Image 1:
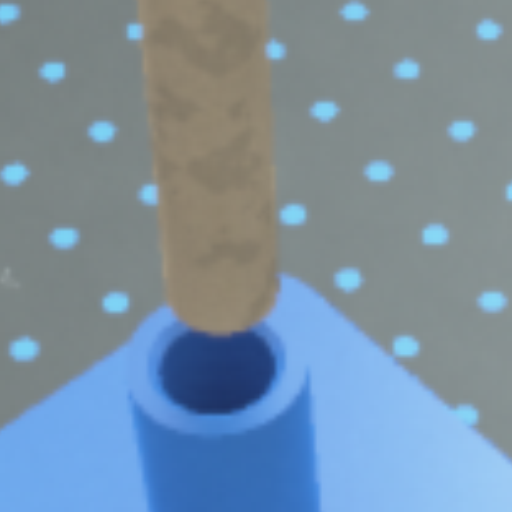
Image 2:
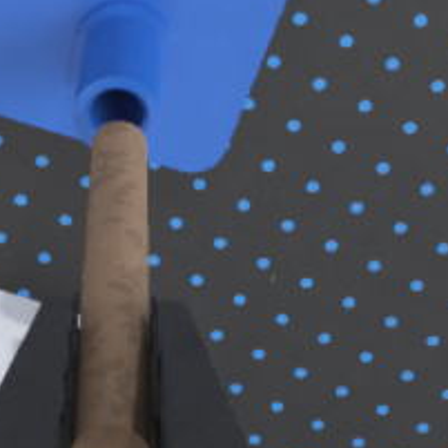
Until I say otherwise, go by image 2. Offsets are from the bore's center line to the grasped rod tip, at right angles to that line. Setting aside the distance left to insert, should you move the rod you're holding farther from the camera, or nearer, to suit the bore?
Nearer
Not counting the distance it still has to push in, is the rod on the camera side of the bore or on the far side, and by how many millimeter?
On the far side, 0.7 mm.
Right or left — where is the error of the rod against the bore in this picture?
Right
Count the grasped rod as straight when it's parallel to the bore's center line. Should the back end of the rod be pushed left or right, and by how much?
Left, 2°
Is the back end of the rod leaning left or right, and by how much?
Right, 2°
